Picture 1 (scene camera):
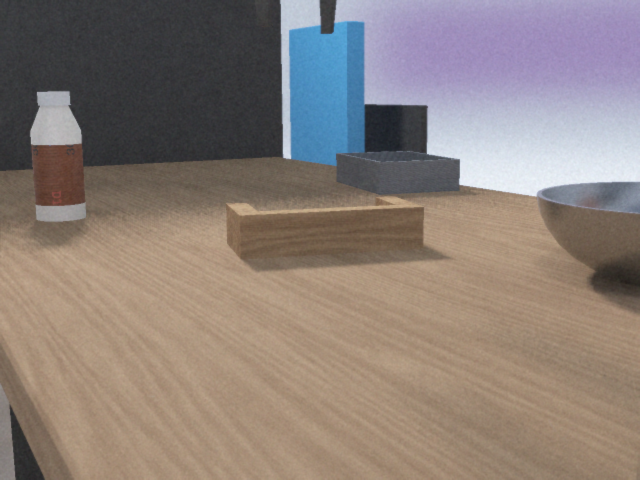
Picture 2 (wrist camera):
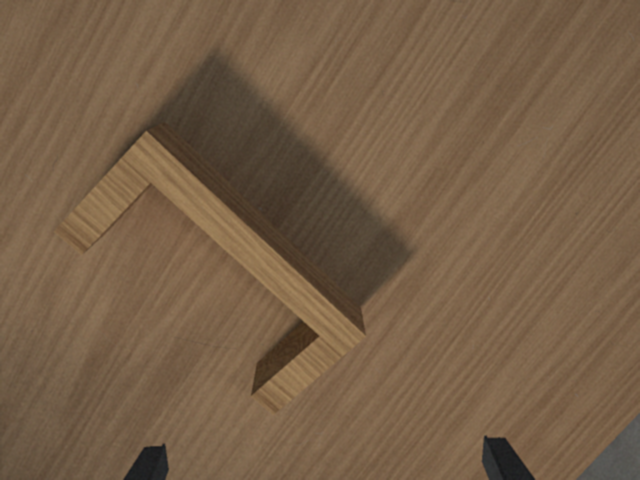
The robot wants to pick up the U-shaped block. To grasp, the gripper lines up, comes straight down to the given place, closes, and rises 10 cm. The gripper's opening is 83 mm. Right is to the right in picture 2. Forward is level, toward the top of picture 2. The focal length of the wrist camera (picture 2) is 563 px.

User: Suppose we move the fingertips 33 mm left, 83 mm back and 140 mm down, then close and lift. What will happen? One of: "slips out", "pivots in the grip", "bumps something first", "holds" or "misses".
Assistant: slips out

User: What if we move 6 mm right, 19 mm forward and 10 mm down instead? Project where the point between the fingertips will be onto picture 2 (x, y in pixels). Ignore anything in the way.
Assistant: (348, 370)

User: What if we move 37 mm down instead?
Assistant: (323, 375)

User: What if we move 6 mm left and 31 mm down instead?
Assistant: (303, 385)
